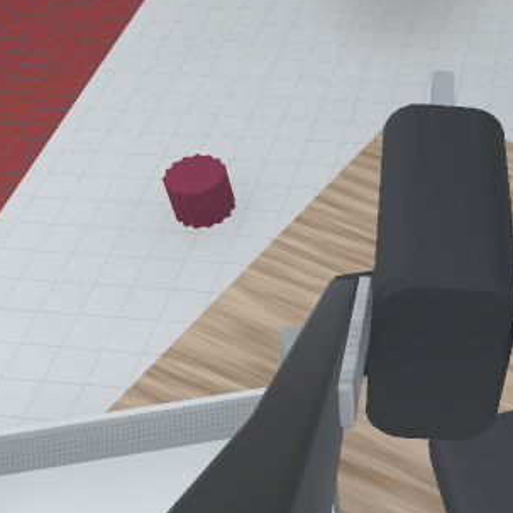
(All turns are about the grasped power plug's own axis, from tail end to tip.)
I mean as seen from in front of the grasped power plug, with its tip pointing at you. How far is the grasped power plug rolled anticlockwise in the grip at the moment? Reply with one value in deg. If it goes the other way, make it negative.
6
